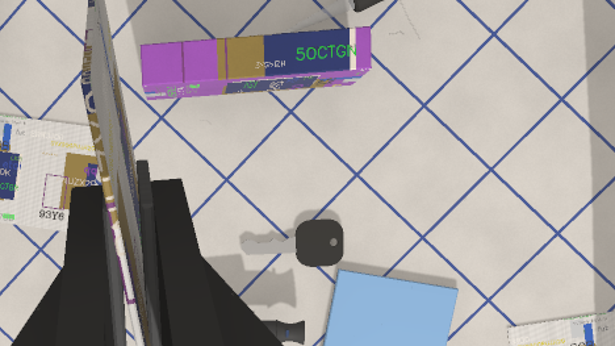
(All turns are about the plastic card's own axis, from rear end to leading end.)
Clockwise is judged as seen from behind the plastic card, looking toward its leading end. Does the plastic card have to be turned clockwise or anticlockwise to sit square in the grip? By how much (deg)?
Clockwise, 7 deg

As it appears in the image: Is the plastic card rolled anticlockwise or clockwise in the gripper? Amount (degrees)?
Anticlockwise, 7 deg

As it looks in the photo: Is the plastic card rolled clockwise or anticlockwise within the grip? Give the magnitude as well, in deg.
Anticlockwise, 7 deg
